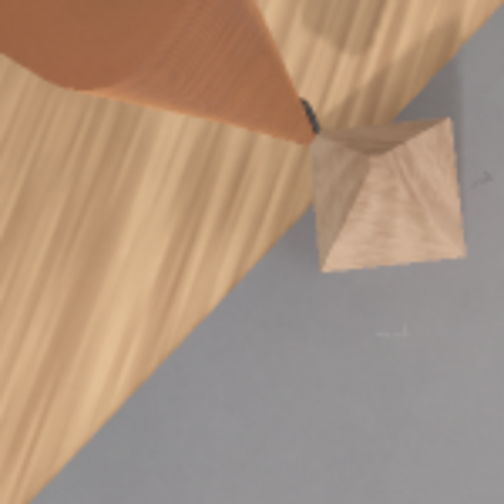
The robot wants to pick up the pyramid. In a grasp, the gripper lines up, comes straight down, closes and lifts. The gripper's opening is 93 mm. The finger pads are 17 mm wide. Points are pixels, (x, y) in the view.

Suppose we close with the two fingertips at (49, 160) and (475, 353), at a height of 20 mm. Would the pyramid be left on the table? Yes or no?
Yes
